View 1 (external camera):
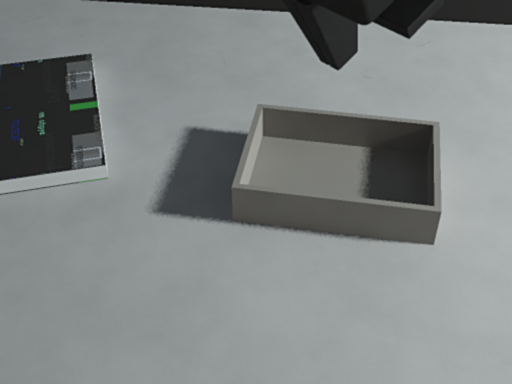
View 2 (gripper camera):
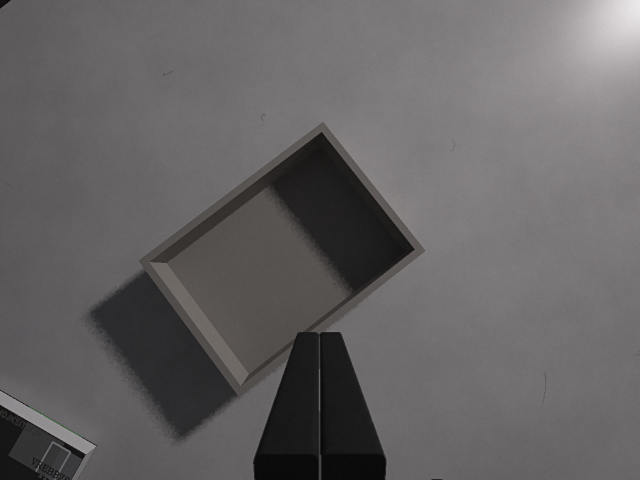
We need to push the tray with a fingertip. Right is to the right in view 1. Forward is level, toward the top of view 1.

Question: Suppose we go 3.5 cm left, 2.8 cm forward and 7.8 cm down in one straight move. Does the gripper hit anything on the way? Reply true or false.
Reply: false
